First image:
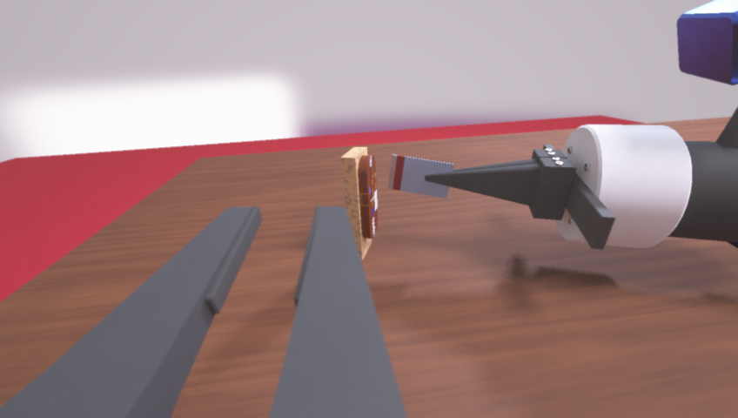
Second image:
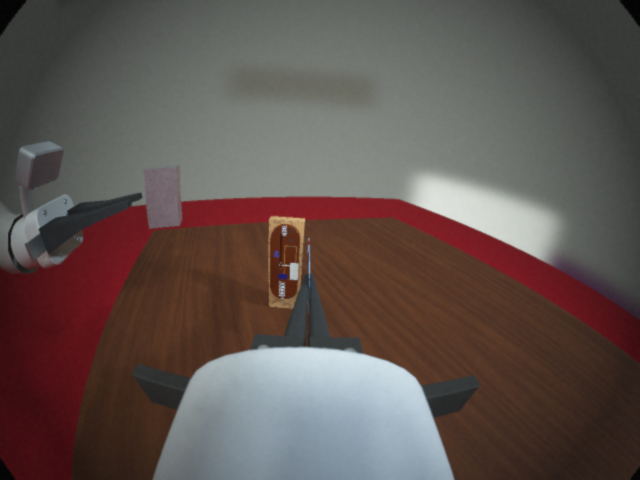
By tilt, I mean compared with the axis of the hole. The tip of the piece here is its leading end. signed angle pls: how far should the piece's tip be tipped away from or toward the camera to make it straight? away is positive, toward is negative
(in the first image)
+5.1°
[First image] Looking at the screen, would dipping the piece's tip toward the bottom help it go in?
Yes
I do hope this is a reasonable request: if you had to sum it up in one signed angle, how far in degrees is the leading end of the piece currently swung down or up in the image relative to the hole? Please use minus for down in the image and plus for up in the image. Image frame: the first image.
+6.5°
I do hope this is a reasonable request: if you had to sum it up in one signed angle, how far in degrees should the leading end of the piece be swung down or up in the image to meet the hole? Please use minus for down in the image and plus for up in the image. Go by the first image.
-6.5°
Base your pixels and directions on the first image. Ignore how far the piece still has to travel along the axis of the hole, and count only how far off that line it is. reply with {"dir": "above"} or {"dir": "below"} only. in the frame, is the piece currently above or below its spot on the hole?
{"dir": "above"}
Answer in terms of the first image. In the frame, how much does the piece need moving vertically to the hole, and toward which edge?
10.7 mm, toward the bottom edge
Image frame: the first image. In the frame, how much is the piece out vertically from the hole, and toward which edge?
10.7 mm, toward the top edge
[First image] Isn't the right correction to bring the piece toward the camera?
Yes
